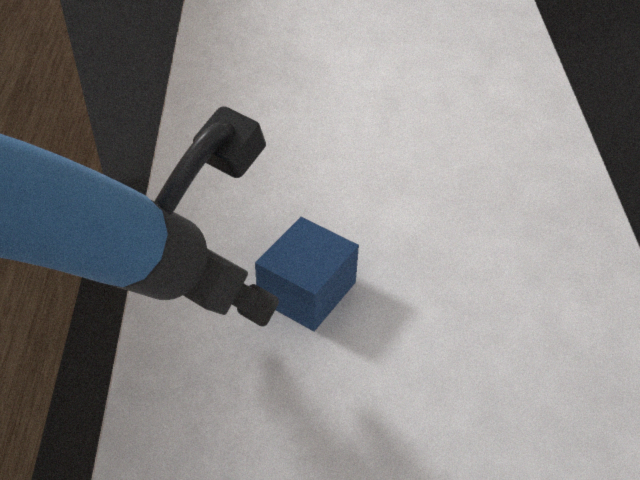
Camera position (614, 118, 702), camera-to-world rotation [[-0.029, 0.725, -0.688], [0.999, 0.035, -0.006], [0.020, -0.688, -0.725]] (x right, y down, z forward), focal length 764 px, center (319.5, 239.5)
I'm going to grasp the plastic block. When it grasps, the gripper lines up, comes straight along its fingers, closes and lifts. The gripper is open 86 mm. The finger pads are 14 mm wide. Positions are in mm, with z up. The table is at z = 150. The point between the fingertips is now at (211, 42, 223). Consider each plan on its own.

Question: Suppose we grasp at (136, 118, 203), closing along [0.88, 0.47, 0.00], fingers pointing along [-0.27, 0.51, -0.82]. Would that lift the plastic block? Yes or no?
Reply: No

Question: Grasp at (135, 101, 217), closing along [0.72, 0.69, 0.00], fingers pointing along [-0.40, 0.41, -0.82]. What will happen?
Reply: The fingers miss it, and close on air.

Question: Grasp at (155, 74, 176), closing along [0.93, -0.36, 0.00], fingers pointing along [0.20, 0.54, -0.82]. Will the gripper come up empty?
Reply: Yes.

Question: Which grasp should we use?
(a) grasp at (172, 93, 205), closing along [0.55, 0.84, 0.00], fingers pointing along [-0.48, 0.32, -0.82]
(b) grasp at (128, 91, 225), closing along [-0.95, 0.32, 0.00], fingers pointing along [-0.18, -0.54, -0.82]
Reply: (a)

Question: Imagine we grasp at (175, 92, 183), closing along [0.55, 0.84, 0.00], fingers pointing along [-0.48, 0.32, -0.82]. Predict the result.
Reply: It's held firmly, and lifts cleanly.
